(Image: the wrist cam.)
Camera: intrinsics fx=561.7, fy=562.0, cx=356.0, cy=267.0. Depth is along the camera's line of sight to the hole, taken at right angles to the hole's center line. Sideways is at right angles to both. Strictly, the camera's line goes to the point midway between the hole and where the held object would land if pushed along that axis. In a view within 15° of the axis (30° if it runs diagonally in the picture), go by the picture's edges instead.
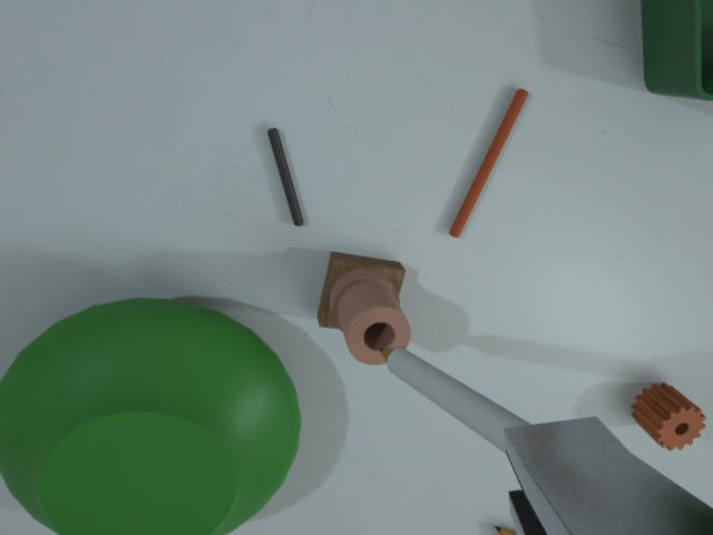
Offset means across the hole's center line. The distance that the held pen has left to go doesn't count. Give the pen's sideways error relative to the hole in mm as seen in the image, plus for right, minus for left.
-1.4 mm
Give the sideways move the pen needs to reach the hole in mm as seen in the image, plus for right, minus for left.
+1.4 mm
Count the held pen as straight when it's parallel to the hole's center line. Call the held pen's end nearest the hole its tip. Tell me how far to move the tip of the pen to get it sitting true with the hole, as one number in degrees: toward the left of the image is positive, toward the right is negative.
-17°
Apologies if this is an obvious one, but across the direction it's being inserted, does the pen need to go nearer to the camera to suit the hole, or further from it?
nearer
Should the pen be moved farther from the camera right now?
No
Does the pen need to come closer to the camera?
Yes.
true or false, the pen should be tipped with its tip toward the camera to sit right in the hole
true
